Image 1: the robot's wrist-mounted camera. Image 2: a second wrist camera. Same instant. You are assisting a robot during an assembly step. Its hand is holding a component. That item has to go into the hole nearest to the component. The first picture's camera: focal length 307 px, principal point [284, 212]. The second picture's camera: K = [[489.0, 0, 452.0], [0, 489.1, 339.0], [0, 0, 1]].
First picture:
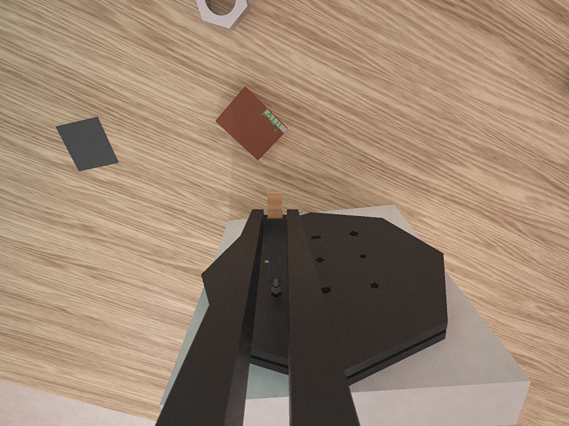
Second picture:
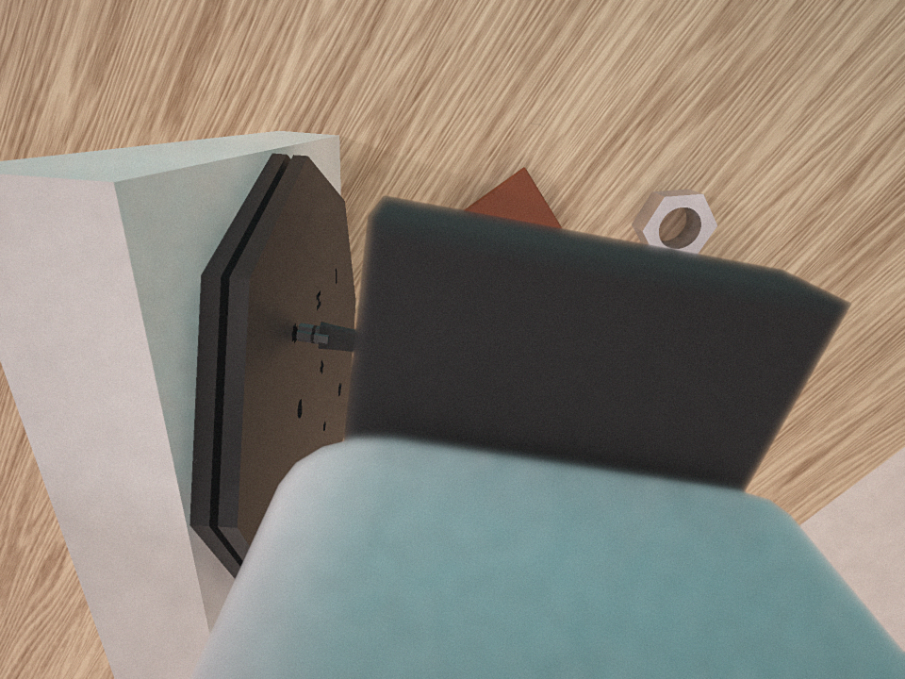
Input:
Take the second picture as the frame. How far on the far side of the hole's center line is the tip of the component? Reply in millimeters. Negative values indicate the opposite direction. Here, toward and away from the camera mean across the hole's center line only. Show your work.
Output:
The second picture: tip at [298, 331], hole at [294, 333]
The first picture: tip at [276, 290], hole at [276, 293]
Let g be the gap along the axis, d the offset away from the second picture's camera, and s the offset downward in the second picture
s ≈ -0.6 mm
In the second picture it looks 1.1 mm out along the axis: 0.96 g + 0.28 d = 1.1
In the first picture it looks 0.2 mm across the axis (right is positive): 0.54 d + 0.84 s = 0.2
Solving: g = 0.8 mm, d = 1.3 mm
Final answer: 1.3
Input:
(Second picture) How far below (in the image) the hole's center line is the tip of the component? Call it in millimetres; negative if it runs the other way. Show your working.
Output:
Tip at [298, 331], hole at [294, 333]
Gap along the axis ≈ 0.9 mm
Pushed straight in, it lands at [296, 331]
Its miss has a component of 1.9 px up in the image
Scale that way ≈ 3.22 px/mm
Offset = 1.9 / 3.22 = 0.6 mm
Final answer: -0.6
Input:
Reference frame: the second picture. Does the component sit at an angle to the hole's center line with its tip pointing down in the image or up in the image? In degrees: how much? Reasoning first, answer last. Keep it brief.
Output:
Tip at [298, 331]
10 mm back along its center line: [331, 337]
If it were straight, that would be at [331, 333]
The difference has a component of 3.1 px down in the image
At about 3.19 px/mm, that's 3.1 / 3.19 = 1.0 mm
Its tail end leans asin(1.0 / 10) = 6° that way, so its tip points up in the image
Final answer: up, 6 degrees
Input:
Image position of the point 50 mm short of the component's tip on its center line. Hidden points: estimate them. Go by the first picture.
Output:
[274, 211]
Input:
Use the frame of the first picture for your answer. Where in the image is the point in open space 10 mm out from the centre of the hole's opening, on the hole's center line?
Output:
[274, 279]
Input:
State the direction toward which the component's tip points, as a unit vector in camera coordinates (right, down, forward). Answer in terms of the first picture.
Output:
[0.00, 0.90, 0.43]
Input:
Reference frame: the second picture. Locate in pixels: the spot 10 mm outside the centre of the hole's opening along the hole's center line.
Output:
[327, 335]
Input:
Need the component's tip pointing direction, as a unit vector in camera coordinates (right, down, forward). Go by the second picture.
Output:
[-0.98, -0.16, -0.08]
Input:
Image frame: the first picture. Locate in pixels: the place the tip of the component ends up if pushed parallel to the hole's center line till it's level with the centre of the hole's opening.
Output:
[276, 292]
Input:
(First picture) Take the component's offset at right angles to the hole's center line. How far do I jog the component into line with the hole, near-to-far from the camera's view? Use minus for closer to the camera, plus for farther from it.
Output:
-1.3 mm
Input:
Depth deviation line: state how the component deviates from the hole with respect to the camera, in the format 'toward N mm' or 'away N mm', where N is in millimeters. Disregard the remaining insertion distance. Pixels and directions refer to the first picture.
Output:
away 1.3 mm
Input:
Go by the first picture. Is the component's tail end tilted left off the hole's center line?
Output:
no
